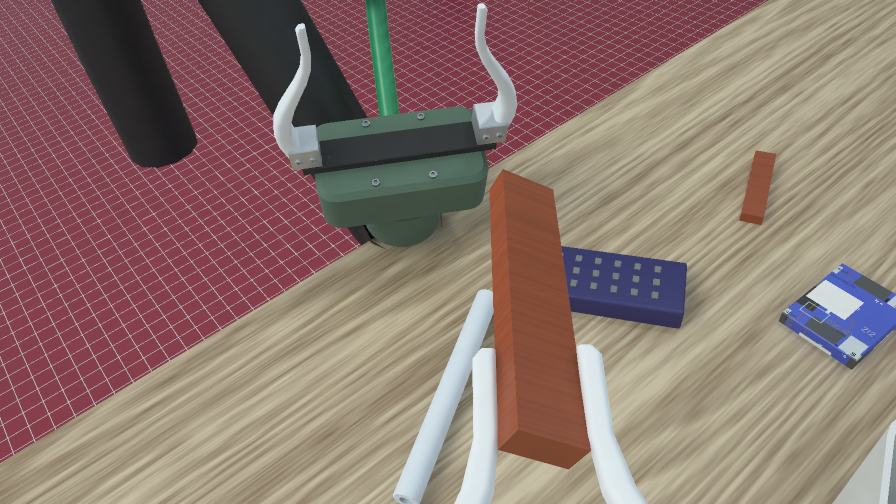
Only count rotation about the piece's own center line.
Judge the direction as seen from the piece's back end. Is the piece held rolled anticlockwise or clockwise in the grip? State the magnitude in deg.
30 degrees clockwise

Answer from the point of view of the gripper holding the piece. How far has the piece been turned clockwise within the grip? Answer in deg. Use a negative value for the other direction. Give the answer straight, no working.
30

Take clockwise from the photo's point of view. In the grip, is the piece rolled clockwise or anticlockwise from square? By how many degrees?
30 degrees clockwise

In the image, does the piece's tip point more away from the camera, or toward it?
Away
